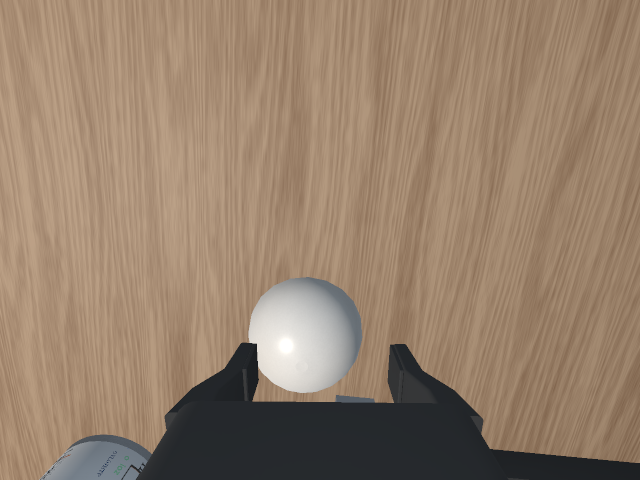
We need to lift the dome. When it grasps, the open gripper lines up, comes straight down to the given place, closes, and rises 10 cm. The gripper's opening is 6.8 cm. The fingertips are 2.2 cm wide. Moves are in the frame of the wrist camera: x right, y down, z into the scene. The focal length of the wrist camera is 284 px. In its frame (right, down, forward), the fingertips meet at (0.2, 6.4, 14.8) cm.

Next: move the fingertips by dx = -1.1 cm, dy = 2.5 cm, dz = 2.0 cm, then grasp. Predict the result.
It slips out as the fingers close.

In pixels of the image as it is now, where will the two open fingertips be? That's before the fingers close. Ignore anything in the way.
(247, 390) and (362, 391)
